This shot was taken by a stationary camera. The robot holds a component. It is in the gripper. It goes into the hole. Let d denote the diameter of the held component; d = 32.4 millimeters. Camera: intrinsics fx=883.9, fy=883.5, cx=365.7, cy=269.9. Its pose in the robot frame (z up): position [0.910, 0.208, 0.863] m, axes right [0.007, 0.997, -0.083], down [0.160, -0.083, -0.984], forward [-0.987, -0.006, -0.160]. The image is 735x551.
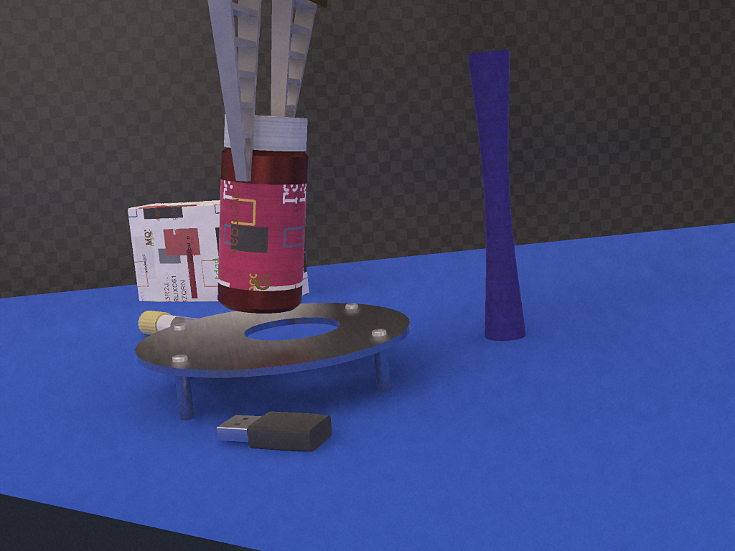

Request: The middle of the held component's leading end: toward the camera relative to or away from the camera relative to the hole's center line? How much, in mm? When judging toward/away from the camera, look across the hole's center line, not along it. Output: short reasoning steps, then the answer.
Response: Bottom at (259, 305), hole at (292, 328)
Gap along the axis ≈ 9.5 mm
Pushed straight in, it lands at (262, 328)
Its miss has a component of 2.6 px away from the camera
Scale that way ≈ 0.55 px/mm
Offset = 2.6 / 0.55 = 4.7 mm
Answer: Away, 4.7 mm
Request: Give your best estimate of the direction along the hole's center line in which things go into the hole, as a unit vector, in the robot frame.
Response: [0.00, 0.00, -1.00]
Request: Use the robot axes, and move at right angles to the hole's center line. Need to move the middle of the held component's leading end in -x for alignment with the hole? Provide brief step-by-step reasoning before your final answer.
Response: Move right ≈ 11.5 mm, along [-0.11, 0.99, 0.00]
Move away from the camera ≈ -4.8 mm, along [-0.99, -0.11, 0.00]
x: 11.5 × -0.11 + -4.8 × -0.99 = 3.5 mm
Answer: No
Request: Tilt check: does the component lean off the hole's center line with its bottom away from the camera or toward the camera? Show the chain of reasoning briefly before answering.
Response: If it were straight, the component would be seen about 79° from end-on
It's seen about 77° from end-on
Its back end leans 79 - 77 = 2° toward the camera, so its bottom points away from the camera
Answer: Away
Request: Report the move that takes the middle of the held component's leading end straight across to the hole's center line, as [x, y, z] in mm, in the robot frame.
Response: [3.4, 12.0, 0.0]
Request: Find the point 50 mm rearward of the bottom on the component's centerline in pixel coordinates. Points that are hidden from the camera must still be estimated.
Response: (264, 176)
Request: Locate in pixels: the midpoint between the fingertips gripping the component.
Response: (260, 177)
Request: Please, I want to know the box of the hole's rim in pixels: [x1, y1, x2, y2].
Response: [243, 317, 339, 340]
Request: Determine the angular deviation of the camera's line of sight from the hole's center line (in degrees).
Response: 78 degrees
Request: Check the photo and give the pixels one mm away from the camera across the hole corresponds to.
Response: 0.6
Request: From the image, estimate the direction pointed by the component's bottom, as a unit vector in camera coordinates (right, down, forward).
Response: [-0.06, 0.98, 0.18]
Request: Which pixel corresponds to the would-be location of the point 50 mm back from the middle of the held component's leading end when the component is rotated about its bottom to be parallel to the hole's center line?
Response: (246, 176)
